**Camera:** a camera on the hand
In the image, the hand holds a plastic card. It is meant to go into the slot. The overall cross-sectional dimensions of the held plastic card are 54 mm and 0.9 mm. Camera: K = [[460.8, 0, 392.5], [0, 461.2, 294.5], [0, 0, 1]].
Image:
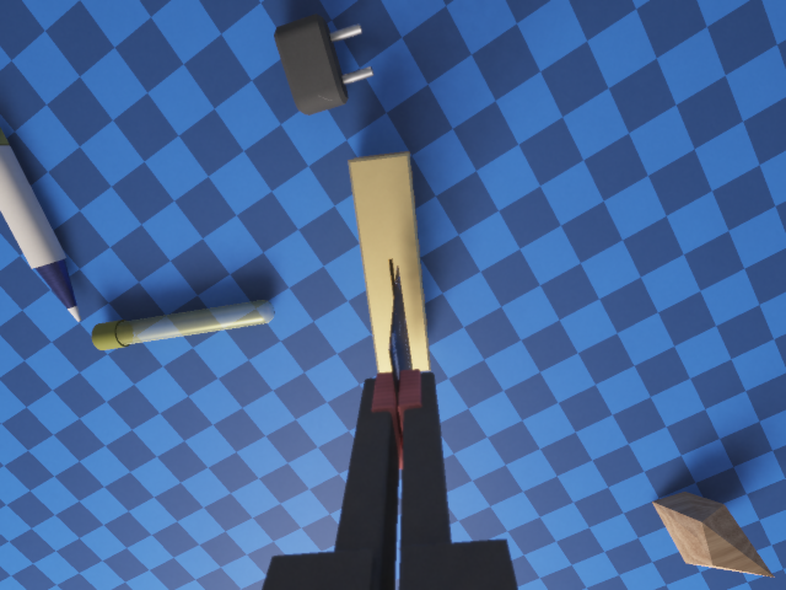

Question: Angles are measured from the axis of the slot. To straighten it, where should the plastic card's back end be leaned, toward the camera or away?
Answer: It should be leaned toward the camera.
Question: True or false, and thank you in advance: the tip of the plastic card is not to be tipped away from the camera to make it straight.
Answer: False
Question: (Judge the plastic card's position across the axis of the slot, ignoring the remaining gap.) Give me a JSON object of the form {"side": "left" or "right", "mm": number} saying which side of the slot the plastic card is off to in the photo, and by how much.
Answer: {"side": "right", "mm": 4.4}
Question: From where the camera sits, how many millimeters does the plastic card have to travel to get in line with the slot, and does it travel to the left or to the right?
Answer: 4.4 mm, to the left
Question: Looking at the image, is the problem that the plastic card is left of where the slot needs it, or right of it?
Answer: It's right of it.
